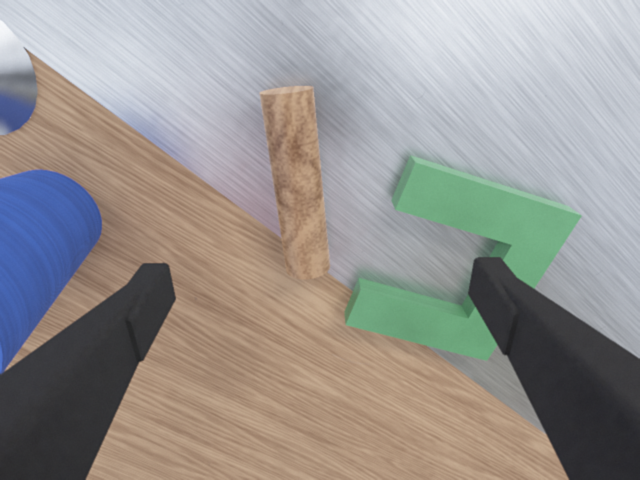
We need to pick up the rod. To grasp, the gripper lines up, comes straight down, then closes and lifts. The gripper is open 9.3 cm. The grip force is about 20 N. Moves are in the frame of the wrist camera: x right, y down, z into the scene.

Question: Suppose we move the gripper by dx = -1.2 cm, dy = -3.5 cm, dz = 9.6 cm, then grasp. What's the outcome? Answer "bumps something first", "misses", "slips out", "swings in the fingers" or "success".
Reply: slips out

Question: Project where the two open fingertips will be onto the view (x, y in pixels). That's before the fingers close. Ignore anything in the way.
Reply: (213, 199) and (384, 196)

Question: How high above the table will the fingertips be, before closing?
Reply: 2.3 cm

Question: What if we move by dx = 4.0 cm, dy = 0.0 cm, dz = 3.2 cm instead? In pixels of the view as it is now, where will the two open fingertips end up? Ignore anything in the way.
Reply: (303, 273) and (541, 269)
